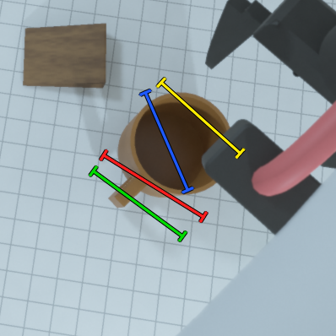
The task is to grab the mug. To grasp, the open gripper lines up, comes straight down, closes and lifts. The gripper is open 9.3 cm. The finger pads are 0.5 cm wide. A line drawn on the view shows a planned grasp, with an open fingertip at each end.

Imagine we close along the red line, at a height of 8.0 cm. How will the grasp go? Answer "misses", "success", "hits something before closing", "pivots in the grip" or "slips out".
misses
